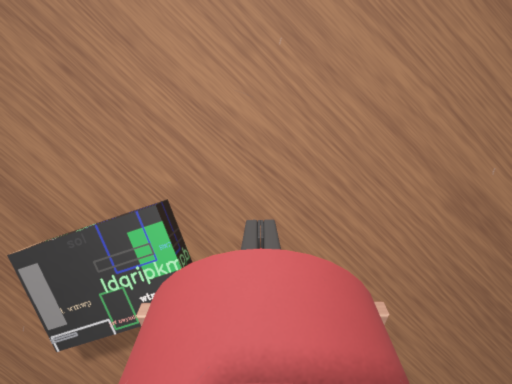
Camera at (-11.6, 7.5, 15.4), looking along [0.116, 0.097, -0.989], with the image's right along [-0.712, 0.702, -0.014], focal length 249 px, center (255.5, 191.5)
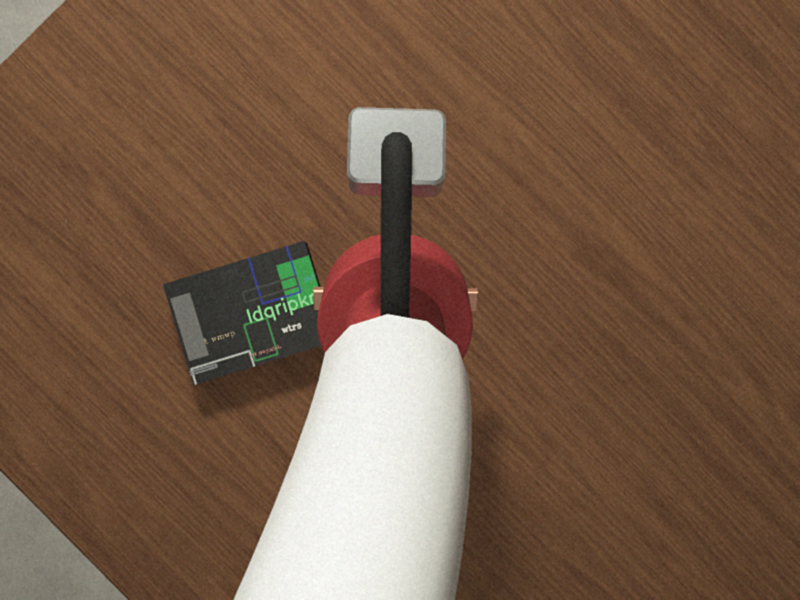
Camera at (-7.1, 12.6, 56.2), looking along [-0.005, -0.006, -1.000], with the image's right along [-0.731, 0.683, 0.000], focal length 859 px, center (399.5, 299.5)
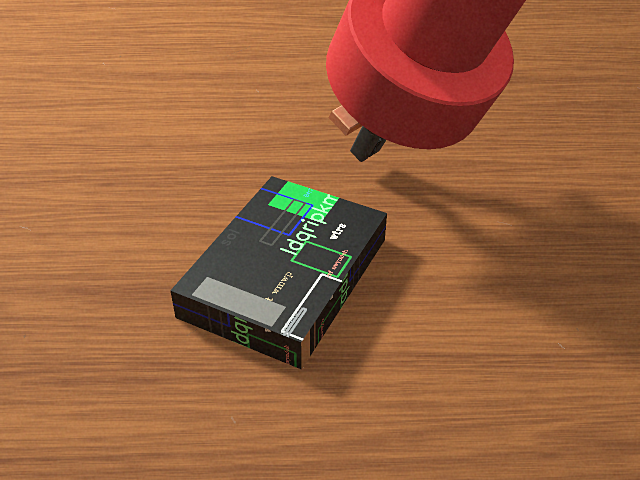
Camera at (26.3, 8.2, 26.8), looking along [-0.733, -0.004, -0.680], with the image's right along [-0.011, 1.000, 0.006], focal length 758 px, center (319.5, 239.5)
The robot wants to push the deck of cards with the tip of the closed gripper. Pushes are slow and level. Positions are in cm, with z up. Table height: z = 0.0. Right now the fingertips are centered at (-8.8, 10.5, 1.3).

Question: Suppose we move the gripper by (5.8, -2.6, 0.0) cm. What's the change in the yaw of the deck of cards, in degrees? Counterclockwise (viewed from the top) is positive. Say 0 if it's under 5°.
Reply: 0
